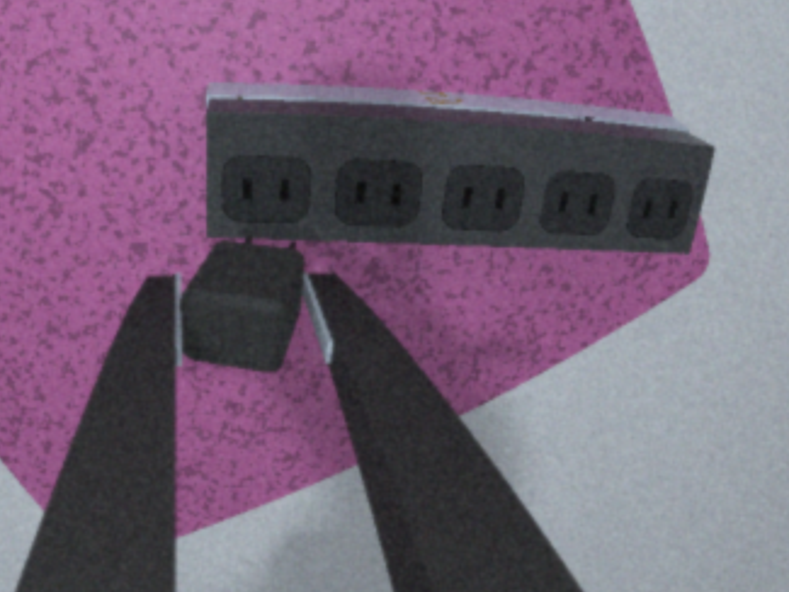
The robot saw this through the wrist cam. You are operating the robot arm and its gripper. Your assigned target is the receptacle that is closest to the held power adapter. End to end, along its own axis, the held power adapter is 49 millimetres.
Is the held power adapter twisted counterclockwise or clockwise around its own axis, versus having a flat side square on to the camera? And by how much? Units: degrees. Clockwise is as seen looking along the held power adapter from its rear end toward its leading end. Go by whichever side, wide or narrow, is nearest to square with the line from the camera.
counterclockwise, 20 deg
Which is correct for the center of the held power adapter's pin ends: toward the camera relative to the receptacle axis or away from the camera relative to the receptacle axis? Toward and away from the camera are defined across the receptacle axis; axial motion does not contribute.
away
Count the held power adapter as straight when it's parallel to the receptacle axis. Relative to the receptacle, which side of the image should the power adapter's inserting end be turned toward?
Left
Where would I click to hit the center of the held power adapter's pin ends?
(271, 247)
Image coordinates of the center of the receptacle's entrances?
(266, 190)
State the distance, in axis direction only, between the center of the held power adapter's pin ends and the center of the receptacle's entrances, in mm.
39.4 mm
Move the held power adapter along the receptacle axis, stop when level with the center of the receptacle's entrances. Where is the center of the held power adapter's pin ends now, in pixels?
(268, 199)
